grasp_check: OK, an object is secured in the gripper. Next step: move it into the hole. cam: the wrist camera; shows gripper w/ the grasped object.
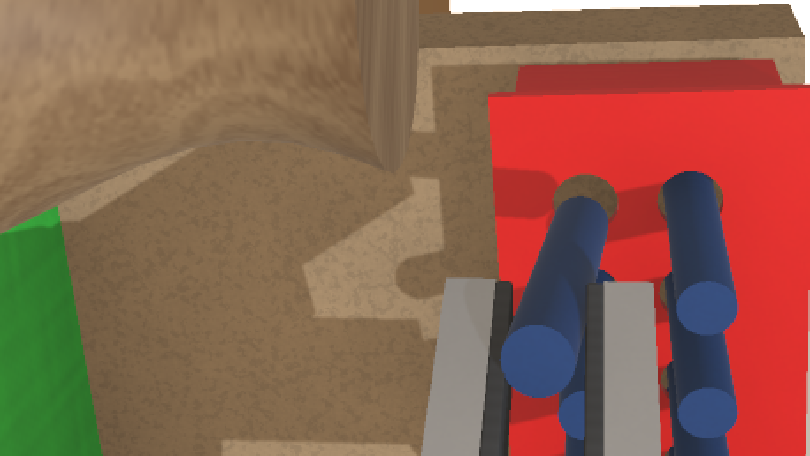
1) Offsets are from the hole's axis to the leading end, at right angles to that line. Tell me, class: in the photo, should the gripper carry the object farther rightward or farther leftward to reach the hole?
It should carry it farther rightward.
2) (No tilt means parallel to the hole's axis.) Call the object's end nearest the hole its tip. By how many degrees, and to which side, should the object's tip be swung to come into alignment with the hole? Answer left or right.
5 degrees, left
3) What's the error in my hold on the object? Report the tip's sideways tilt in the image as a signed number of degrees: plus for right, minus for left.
5°
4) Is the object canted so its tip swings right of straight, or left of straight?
Right
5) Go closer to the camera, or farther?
Farther.
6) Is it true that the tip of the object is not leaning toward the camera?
Yes
